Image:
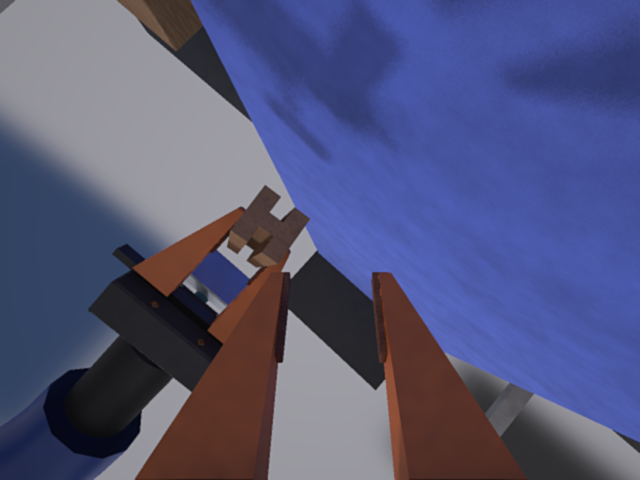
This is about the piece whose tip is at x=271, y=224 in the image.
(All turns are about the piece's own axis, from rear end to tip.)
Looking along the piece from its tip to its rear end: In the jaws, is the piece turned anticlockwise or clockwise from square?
Anticlockwise

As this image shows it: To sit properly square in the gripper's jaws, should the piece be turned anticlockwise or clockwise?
Clockwise

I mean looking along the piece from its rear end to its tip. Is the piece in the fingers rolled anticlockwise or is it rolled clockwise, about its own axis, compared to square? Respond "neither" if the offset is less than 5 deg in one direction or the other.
Clockwise
